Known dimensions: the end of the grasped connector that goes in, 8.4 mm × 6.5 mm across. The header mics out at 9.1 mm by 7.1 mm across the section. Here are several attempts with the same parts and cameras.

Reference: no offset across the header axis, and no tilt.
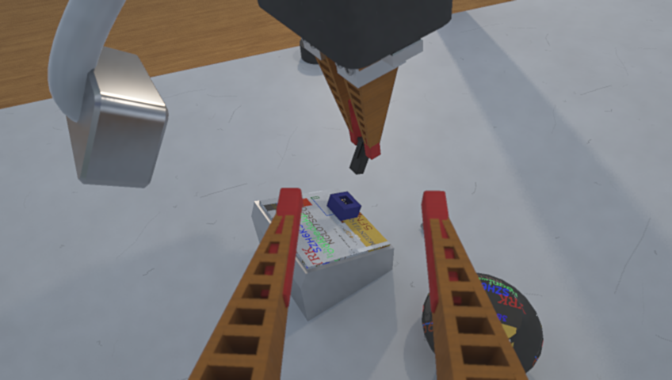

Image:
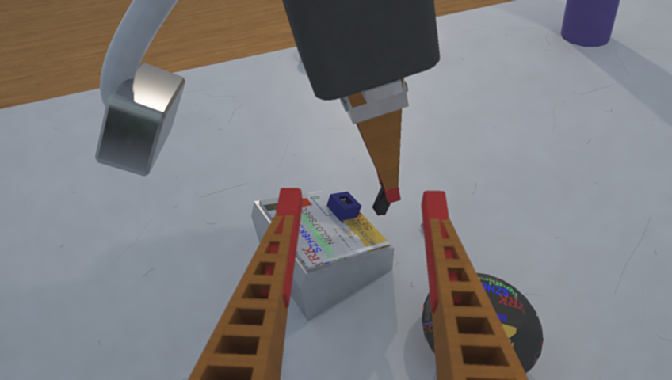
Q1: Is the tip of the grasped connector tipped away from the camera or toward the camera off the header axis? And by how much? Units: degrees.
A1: 1.6 deg away

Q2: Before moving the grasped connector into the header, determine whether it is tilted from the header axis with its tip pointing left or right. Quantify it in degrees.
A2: 2.1 deg left
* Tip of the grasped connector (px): [378, 211]

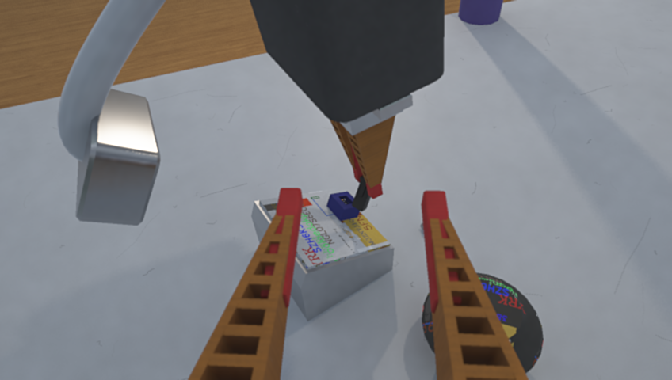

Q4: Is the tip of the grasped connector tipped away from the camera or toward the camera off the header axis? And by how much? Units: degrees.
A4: 0.0 deg

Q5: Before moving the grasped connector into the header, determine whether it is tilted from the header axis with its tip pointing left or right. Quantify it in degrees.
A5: 0.0 deg
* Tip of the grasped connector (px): [358, 207]

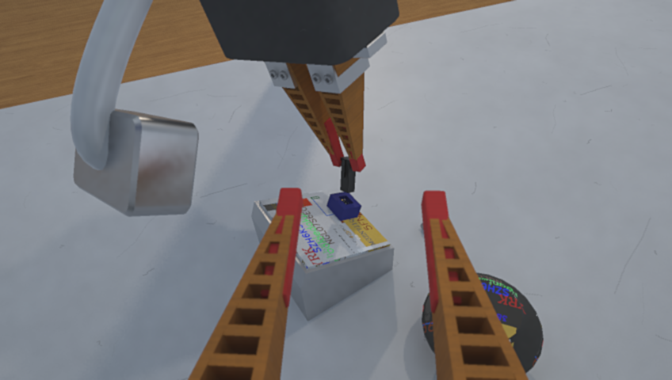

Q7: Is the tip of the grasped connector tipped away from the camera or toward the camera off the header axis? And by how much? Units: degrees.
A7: 13.6 deg toward

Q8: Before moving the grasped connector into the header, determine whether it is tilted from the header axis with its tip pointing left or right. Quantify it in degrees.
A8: 15.3 deg right
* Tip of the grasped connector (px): [347, 191]

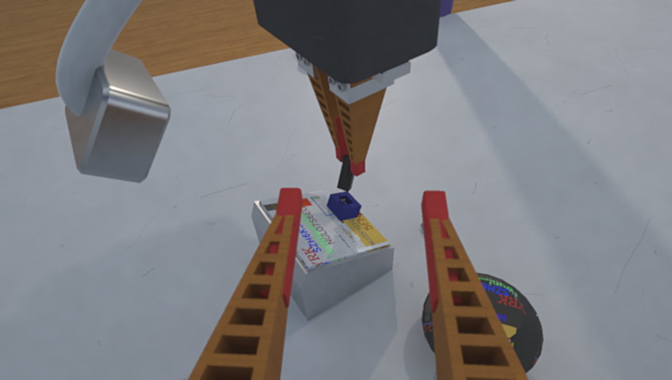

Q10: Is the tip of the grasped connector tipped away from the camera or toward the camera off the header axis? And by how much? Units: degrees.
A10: 4.7 deg toward

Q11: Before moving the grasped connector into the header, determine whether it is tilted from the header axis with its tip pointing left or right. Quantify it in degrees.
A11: 5.1 deg right
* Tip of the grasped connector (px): [344, 188]

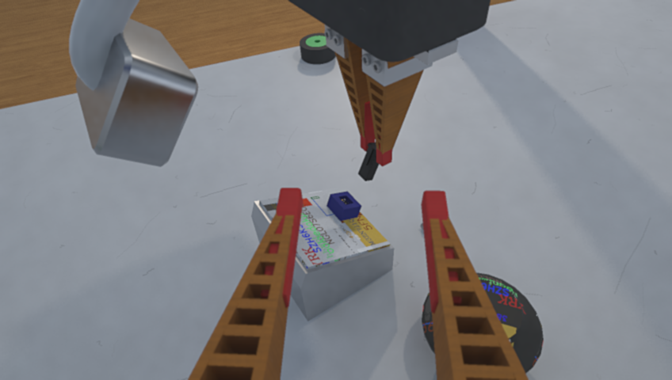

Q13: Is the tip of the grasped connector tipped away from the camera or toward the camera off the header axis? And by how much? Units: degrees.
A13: 1.1 deg away

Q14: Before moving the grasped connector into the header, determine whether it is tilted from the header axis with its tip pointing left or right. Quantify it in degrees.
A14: 1.9 deg left
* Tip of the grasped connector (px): [365, 177]

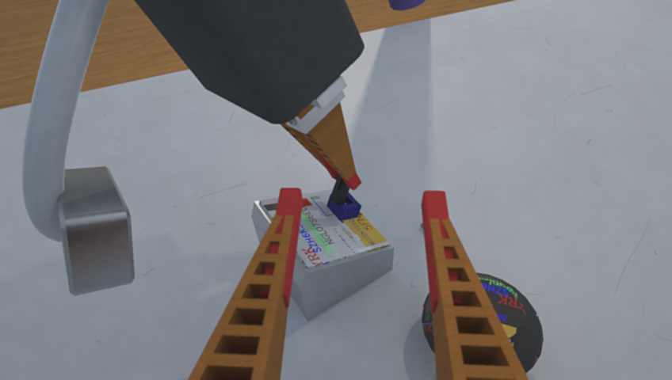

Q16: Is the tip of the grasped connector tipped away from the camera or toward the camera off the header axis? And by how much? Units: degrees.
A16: 1.7 deg toward

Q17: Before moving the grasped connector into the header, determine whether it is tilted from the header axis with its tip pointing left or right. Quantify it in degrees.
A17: 2.3 deg left
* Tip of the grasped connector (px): [336, 201]
